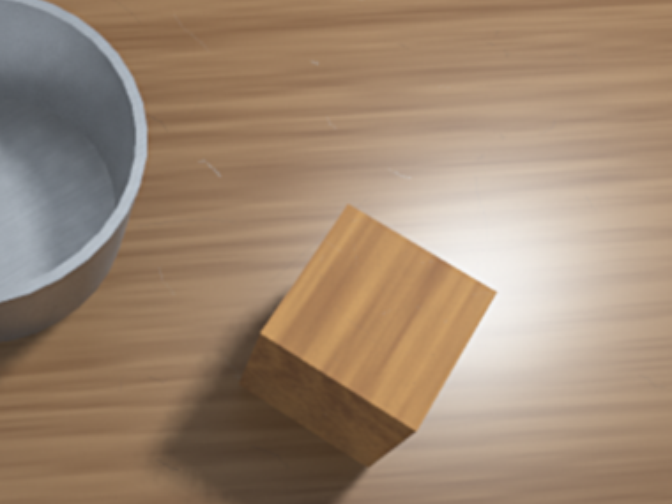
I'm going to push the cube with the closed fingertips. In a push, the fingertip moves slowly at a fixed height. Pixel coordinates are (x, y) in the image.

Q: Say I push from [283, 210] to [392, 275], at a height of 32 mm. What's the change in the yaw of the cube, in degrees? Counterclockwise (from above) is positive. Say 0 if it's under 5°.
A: -29
